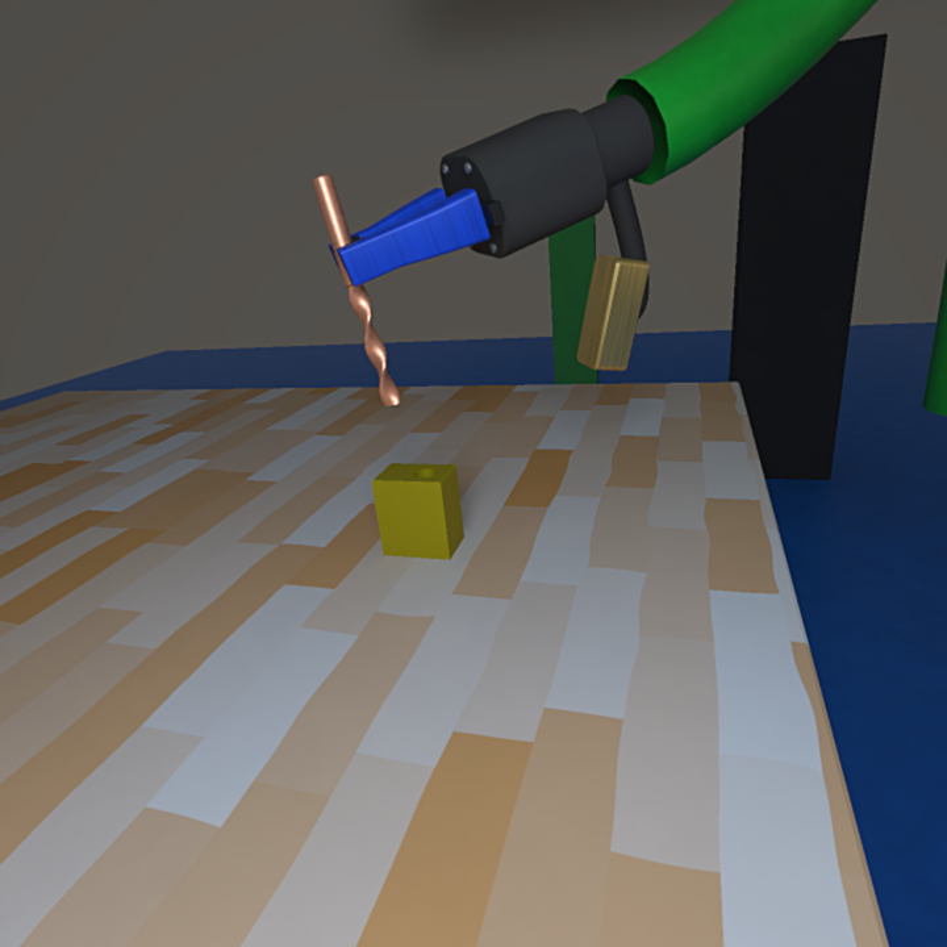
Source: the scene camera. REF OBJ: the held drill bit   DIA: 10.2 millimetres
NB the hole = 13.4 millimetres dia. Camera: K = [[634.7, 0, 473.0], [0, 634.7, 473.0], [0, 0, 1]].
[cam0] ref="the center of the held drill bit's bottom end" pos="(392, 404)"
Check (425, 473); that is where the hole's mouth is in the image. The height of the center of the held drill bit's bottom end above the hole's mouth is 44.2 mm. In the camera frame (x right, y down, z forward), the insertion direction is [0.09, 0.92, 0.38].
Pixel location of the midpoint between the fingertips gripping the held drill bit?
(341, 265)

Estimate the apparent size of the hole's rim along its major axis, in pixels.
23

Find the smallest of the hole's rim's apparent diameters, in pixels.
9

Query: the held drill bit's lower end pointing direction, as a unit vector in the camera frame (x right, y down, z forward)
[0.26, 0.91, 0.32]

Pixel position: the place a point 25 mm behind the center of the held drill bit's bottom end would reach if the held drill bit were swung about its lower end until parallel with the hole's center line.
(385, 358)

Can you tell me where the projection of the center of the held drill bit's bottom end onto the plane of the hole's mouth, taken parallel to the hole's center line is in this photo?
(403, 478)

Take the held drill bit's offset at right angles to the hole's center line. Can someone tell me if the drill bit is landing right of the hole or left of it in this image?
It's landing left of it.

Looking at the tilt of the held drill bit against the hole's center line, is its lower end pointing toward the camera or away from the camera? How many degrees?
4.2° toward

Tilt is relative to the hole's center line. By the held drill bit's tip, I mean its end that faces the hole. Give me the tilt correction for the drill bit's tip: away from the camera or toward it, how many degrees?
Away from the camera, 4.2°

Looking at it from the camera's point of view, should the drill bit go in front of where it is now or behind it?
behind

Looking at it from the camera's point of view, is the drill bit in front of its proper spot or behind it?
front

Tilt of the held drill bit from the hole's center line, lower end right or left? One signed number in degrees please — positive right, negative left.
9.0

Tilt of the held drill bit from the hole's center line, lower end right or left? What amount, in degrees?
9.0° right
